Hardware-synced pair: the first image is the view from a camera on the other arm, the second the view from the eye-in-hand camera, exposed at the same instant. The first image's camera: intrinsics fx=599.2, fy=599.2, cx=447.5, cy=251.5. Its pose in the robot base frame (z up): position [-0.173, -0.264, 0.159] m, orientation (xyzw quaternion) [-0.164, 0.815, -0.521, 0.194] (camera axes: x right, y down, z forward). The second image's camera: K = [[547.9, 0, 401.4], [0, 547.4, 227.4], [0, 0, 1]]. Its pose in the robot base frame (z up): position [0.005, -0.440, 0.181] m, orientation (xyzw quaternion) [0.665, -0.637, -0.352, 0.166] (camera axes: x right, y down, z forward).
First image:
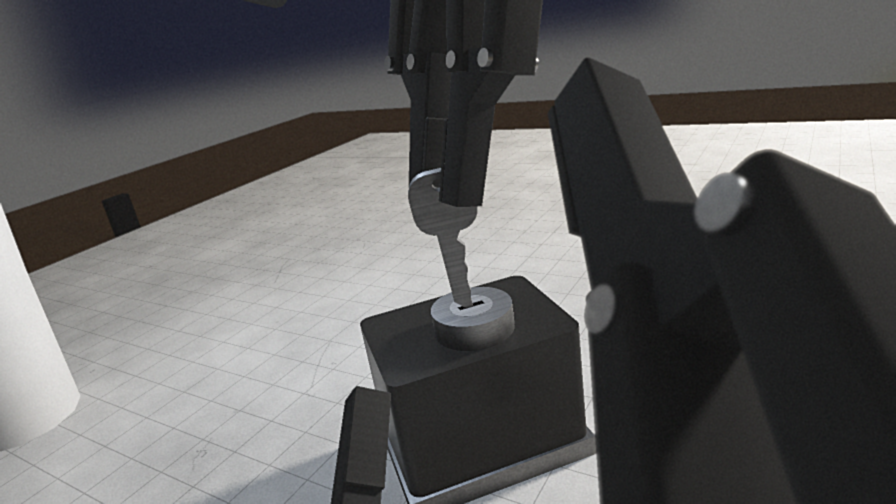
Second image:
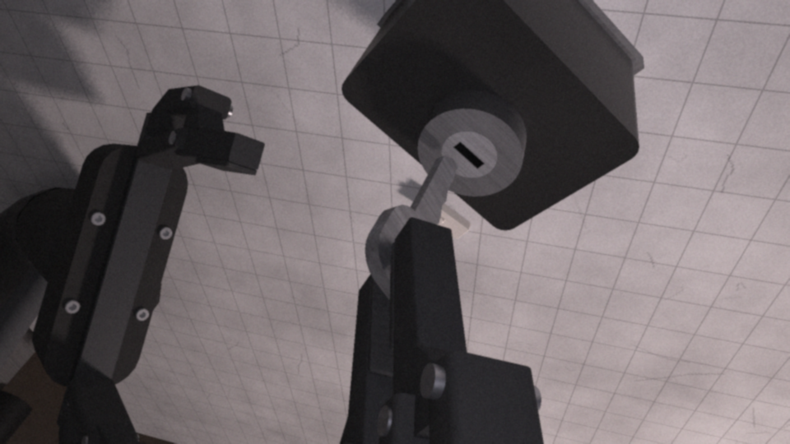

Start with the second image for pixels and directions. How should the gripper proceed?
Swing the held key's rear end 4.8° to the right and 2.1° further from the camera, pivoting on its tip. Roll it 16.6° anticlockwise, as seen from its rear end. Move the held key 0.0036 m to the right and 0.0025 m nearer to the camera. Then slide it straight in.
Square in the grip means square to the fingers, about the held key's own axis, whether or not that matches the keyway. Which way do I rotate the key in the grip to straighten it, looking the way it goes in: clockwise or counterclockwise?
counterclockwise
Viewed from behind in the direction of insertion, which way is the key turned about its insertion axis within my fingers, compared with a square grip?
Clockwise
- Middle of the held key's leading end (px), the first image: (468,305)
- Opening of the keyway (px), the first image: (471,305)
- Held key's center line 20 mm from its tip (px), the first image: (455,252)
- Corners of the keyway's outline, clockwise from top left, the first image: (457,307), (481,300), (484,303), (460,310)
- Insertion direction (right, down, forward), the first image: [0.15, 0.91, 0.38]
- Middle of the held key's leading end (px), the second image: (451,164)
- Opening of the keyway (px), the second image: (469,155)
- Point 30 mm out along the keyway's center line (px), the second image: (446,231)
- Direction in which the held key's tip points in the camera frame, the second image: [0.33, -0.62, 0.71]
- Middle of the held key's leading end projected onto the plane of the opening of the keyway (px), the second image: (453,158)
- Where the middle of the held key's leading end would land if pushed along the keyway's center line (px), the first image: (470,311)
